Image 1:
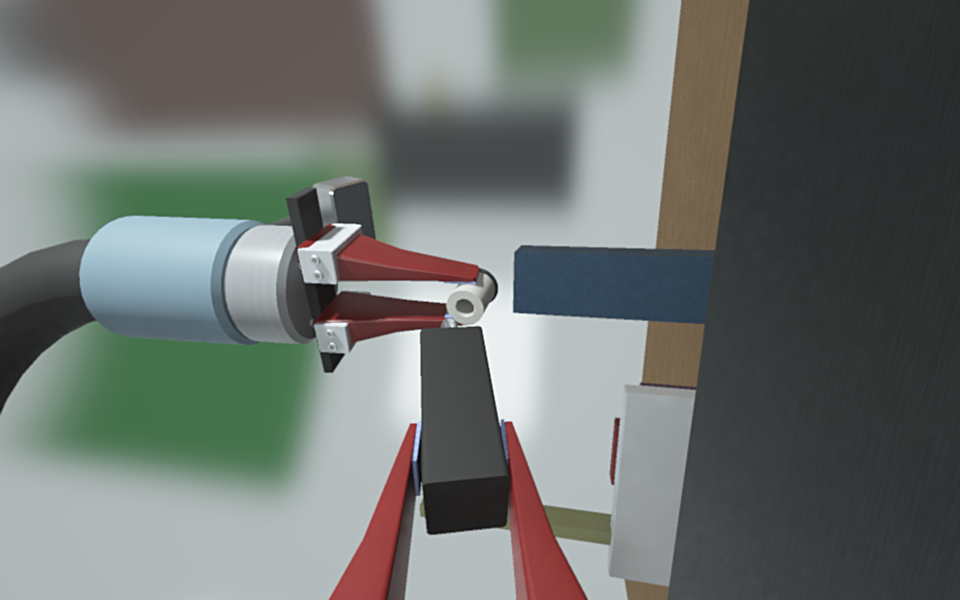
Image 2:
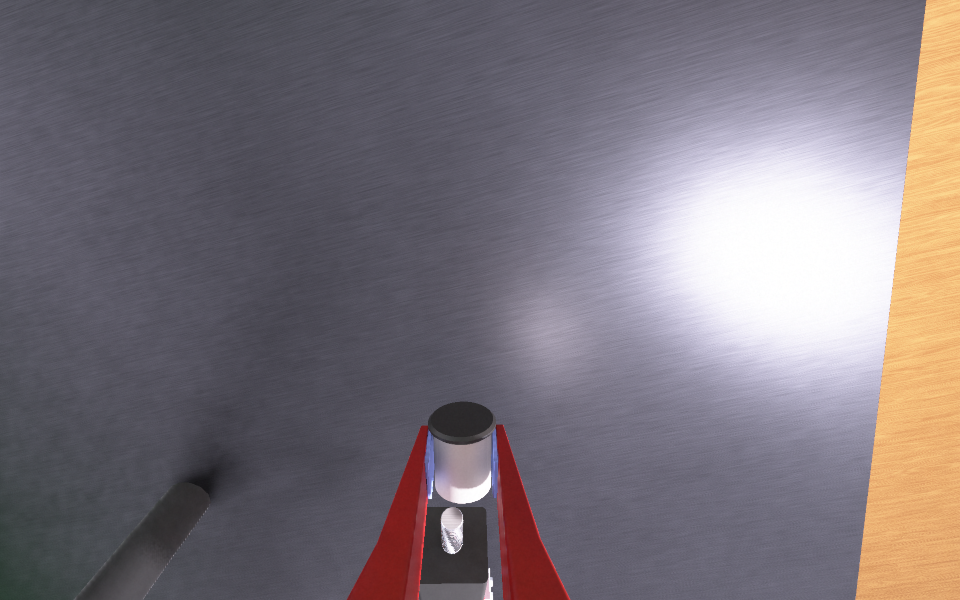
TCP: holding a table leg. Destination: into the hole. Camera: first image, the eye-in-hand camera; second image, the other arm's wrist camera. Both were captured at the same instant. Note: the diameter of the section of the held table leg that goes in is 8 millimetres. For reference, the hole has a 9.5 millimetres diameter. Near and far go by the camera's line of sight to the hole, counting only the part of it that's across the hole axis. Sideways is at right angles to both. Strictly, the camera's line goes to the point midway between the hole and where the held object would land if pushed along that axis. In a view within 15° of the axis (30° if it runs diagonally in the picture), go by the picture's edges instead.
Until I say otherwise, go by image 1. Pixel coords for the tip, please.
[449, 325]
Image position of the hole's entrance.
[464, 307]
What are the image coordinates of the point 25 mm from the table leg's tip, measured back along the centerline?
[452, 357]
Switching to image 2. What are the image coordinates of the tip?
[451, 518]
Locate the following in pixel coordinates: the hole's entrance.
[463, 482]
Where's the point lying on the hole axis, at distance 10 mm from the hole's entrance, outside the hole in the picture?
[463, 505]
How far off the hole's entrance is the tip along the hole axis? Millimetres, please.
11 mm
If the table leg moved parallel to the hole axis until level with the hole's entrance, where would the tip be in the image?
[451, 491]
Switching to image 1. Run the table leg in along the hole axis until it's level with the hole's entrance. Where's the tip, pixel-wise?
[457, 313]
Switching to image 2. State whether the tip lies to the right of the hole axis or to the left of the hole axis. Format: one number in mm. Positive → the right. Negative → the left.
-4
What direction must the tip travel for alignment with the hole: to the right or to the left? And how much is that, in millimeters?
4 mm right
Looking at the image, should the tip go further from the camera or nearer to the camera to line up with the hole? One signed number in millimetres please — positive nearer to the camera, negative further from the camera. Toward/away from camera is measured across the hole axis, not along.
-4
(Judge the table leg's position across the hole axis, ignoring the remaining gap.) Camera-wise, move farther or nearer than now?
Farther
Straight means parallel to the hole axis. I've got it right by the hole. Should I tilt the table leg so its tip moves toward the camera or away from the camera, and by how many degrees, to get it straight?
Tip away from the camera, 23°
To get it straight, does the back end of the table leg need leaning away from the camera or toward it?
Toward the camera
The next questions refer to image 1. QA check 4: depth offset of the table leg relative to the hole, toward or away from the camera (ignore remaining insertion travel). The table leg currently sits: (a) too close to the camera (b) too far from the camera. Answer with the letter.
b
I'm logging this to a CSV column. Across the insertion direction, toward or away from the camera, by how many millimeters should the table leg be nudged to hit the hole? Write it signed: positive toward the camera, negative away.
5
